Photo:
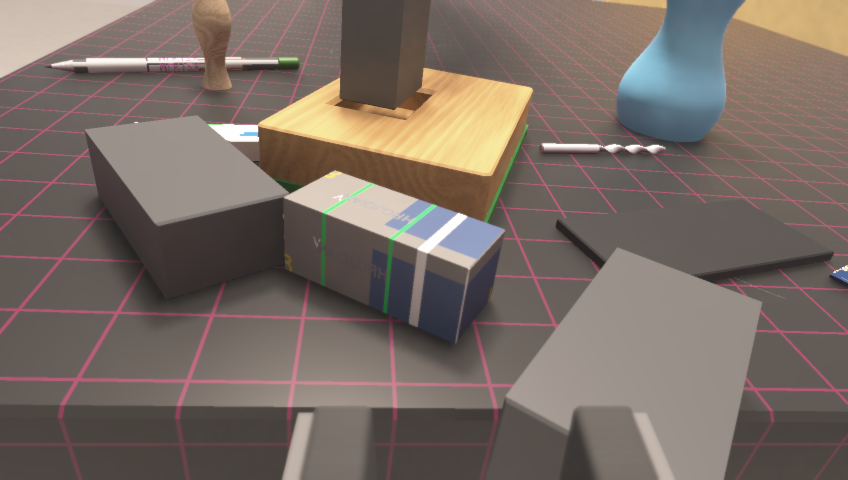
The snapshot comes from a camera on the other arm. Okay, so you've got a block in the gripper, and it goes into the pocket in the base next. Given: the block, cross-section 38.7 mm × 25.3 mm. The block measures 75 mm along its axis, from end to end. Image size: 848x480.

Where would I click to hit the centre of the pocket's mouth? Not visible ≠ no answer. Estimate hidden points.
[385, 96]
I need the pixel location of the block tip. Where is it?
[382, 93]
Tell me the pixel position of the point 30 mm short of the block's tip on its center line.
[387, 24]
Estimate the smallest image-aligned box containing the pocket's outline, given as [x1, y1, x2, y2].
[330, 78, 432, 118]
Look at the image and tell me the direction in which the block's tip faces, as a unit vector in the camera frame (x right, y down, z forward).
[-0.11, 0.85, 0.51]
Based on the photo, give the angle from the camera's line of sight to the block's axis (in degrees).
73°
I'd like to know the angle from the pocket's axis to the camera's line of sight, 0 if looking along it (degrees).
73°
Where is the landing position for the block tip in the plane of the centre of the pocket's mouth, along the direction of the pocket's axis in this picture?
[382, 98]
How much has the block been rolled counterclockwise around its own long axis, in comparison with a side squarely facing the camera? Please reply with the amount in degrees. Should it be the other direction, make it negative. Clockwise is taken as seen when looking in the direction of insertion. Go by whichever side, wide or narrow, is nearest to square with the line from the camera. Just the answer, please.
-19
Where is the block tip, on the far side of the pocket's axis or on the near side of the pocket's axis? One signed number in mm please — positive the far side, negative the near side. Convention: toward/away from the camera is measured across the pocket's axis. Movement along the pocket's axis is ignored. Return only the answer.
-3.5
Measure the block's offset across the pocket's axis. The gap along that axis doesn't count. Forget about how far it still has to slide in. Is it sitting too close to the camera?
Yes
